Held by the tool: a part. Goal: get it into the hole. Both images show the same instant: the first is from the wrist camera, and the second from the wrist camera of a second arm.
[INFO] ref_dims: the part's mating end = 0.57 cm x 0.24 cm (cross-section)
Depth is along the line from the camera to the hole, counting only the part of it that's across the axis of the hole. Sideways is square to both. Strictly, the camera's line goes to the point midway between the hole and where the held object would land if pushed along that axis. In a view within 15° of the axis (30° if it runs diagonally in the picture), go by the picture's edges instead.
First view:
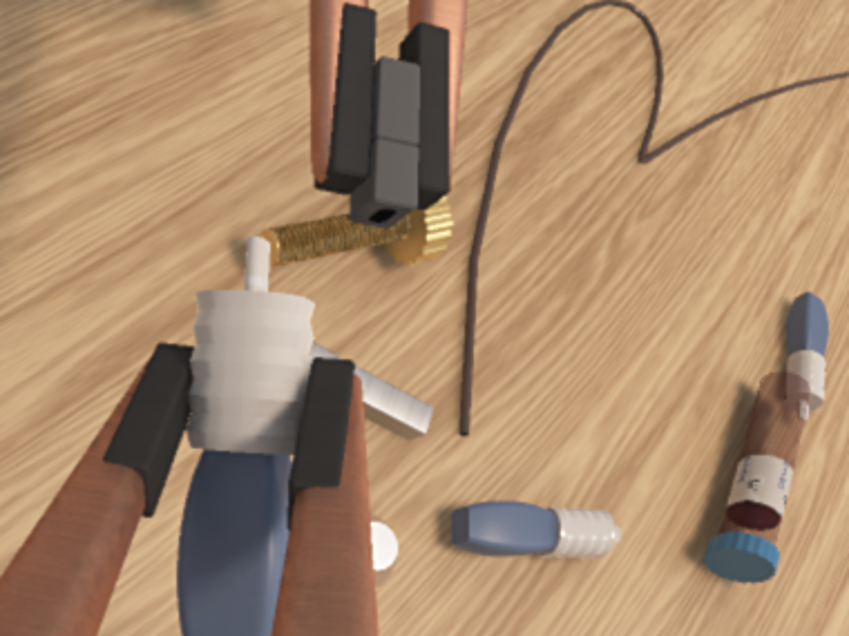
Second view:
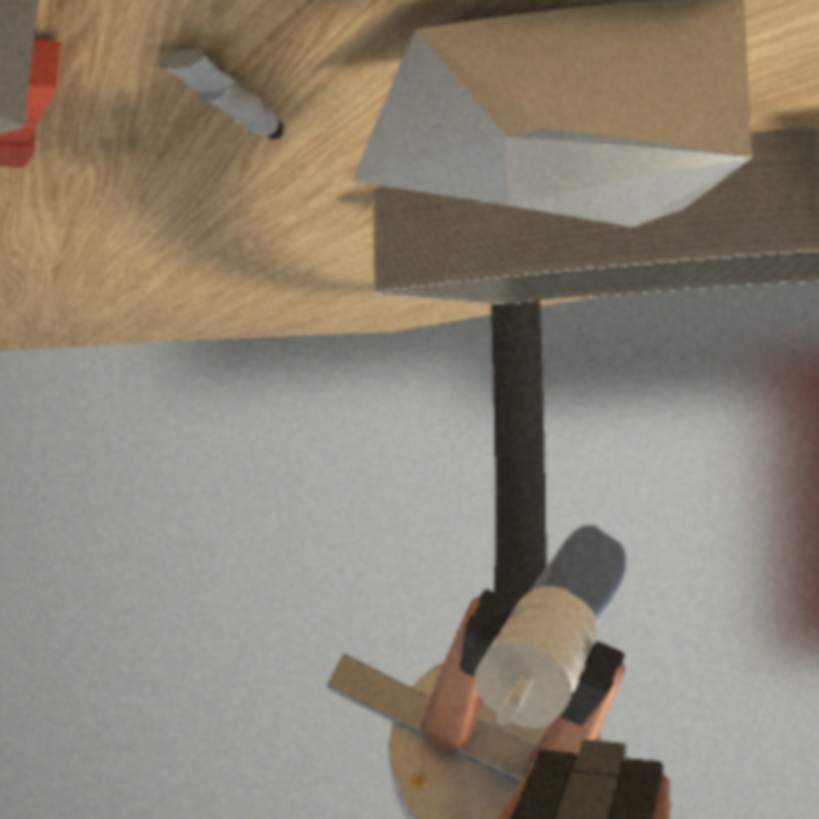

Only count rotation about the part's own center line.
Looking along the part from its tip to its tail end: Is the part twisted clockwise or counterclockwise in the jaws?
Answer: Clockwise
